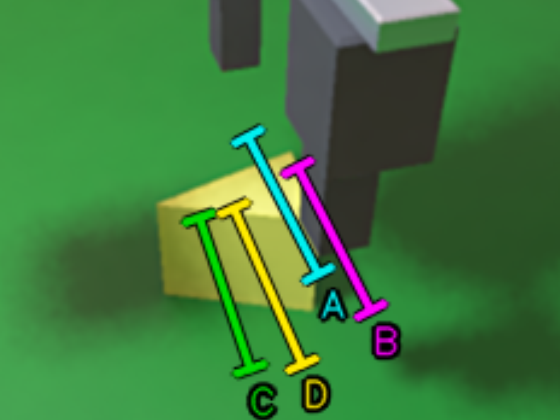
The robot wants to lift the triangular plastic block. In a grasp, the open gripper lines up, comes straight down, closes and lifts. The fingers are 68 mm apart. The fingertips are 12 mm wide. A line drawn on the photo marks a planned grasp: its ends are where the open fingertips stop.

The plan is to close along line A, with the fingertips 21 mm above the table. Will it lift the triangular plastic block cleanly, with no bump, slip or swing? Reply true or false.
true
